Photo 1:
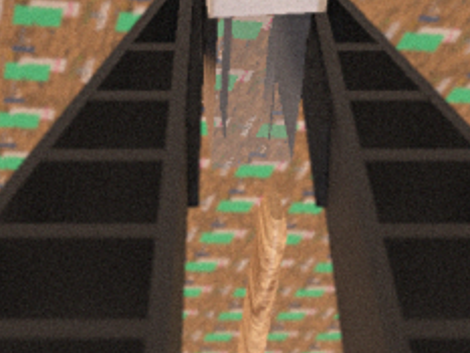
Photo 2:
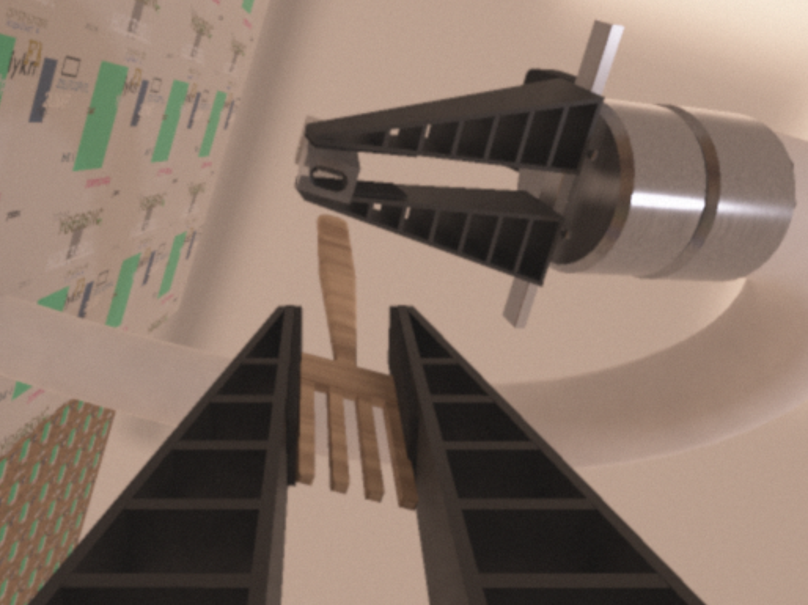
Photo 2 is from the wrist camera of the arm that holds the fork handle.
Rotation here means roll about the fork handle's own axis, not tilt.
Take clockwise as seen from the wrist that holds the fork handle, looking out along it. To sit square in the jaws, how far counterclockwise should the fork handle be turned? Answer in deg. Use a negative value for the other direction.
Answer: 17

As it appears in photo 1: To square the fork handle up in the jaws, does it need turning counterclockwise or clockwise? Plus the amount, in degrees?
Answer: 17 deg clockwise

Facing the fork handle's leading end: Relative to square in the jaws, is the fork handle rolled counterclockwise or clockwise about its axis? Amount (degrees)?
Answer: 17 deg counterclockwise

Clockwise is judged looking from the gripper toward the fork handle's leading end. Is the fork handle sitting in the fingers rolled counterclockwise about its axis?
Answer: No
